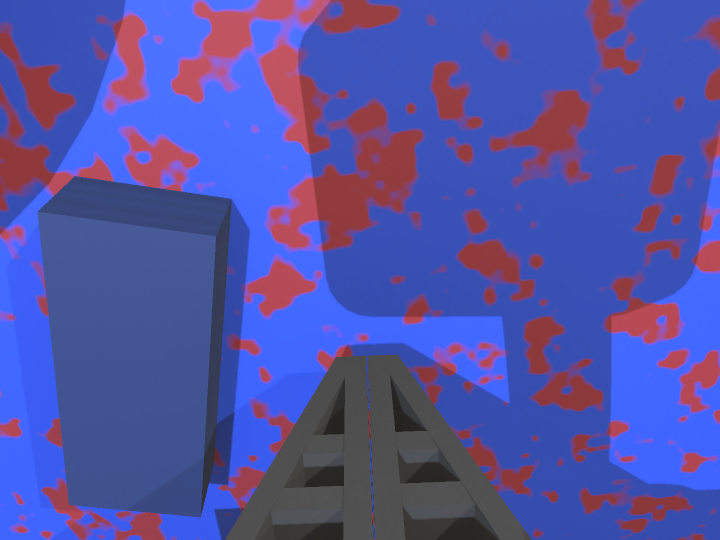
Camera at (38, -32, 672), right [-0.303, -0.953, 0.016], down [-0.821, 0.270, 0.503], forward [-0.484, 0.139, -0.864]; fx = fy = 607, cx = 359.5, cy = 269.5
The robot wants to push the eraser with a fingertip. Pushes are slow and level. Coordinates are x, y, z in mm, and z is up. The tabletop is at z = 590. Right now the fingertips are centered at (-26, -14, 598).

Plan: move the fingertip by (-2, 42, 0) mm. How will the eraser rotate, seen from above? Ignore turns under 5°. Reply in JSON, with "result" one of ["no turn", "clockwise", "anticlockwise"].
{"result": "clockwise"}
